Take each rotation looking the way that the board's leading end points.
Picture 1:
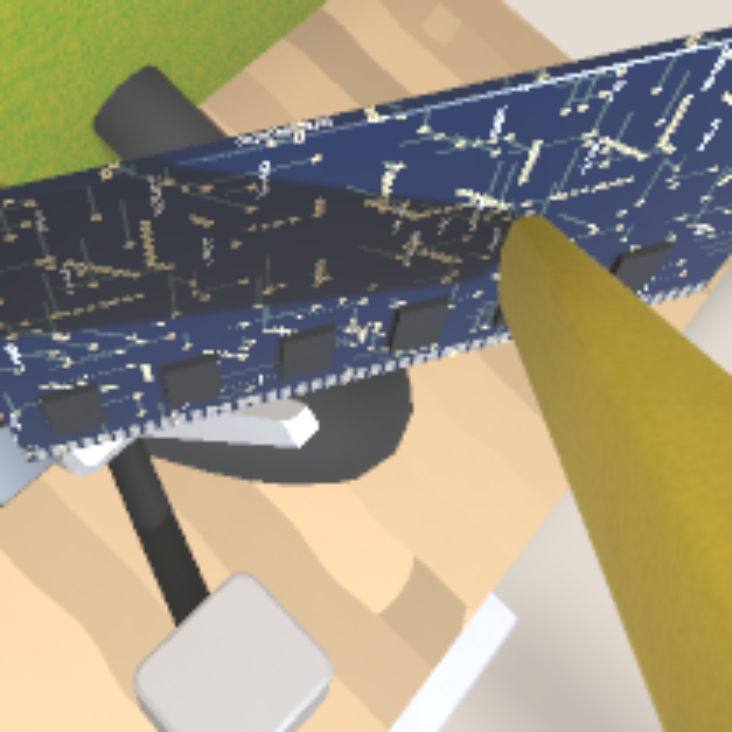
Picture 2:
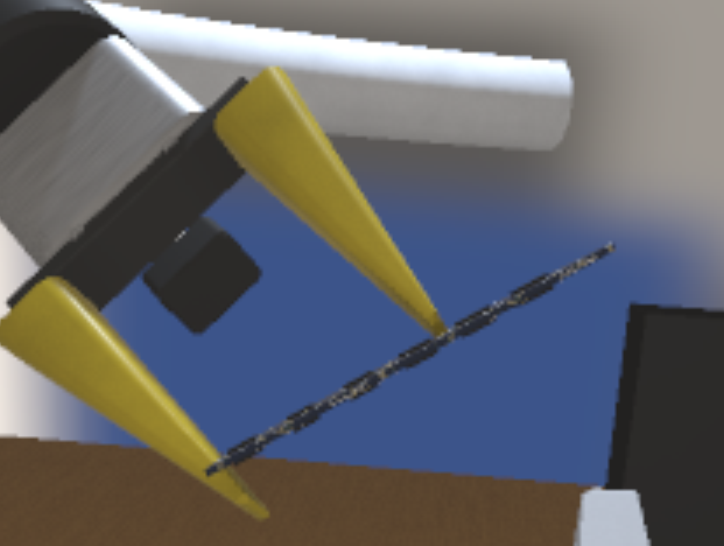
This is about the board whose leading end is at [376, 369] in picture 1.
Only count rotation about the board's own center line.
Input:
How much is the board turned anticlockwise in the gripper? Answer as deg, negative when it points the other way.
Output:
15
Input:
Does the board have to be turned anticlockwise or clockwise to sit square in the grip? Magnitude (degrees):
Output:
Clockwise, 15°
